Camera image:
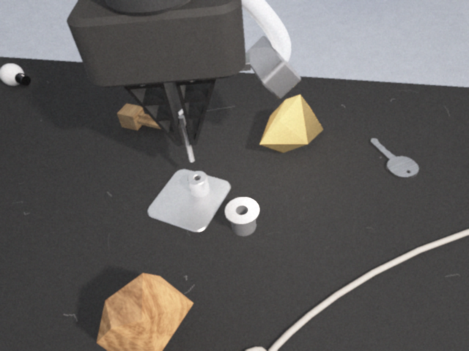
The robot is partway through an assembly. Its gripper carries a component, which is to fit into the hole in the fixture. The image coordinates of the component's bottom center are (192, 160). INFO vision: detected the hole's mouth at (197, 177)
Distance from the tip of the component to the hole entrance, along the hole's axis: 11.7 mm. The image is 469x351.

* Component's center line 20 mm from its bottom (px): (187, 143)
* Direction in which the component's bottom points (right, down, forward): [0.10, 0.68, 0.73]
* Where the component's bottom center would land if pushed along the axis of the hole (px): (194, 169)
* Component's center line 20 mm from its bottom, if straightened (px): (188, 143)

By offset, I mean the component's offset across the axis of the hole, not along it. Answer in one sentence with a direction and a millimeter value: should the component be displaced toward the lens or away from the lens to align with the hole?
It should be displaced 10.5 mm toward the lens.

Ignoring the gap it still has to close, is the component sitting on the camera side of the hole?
No

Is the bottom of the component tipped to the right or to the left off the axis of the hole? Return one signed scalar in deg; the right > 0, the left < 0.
+1

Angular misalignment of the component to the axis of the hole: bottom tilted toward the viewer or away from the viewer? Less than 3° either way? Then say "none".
none

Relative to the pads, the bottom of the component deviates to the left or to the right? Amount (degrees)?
0°
